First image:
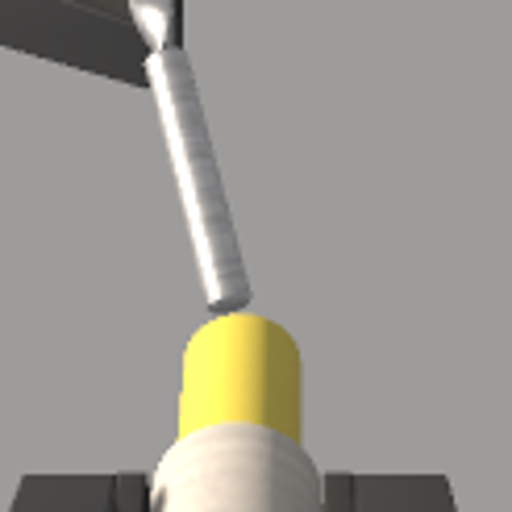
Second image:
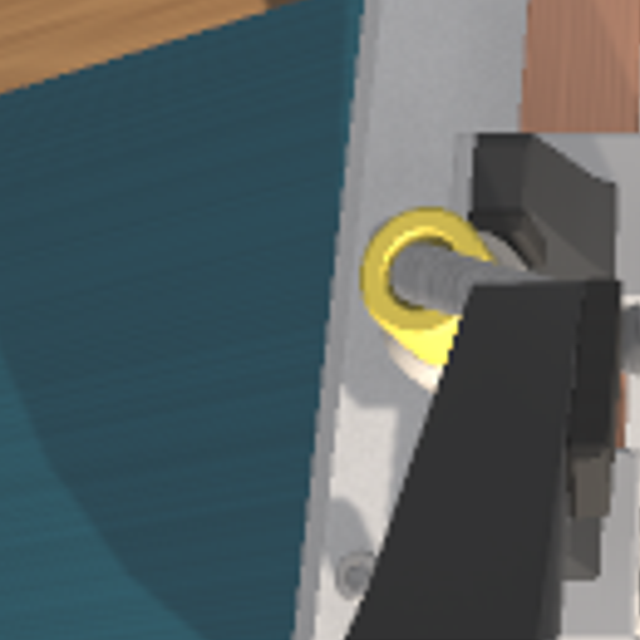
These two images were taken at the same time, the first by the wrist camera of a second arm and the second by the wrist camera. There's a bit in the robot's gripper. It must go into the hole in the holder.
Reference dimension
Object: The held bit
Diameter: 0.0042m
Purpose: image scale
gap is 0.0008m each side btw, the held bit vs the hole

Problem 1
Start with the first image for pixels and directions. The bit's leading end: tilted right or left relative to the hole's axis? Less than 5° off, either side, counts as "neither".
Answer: Right
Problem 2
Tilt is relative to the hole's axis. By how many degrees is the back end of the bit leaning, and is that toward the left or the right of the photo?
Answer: 17°, toward the left.
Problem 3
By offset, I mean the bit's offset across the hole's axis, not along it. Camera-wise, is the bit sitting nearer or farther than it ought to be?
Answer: nearer
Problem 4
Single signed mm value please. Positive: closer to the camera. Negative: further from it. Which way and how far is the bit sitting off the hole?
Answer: 0.7
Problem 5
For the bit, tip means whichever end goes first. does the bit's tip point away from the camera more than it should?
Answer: yes
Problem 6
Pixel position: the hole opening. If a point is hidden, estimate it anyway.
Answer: (243, 359)
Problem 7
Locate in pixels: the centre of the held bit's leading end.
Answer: (230, 307)
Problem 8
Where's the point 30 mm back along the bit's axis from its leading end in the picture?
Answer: (153, 10)
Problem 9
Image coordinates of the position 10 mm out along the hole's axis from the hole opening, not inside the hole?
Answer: (246, 291)
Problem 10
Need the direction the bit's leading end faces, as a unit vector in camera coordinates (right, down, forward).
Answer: [0.27, 0.85, -0.46]
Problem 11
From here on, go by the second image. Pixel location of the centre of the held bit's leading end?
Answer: (414, 271)
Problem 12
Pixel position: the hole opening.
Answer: (422, 270)
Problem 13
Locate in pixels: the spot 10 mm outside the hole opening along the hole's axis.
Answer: (397, 244)
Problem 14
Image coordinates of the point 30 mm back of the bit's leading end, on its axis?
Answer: (625, 336)
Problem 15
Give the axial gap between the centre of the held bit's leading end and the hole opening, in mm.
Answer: 6.5 mm
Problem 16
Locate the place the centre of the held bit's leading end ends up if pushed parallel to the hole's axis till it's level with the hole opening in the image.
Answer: (430, 287)
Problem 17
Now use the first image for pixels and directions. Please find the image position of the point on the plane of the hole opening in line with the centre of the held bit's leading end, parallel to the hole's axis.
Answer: (227, 352)
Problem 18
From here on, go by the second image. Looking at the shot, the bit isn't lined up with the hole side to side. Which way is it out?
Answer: Right
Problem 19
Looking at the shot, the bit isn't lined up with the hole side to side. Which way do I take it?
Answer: Left
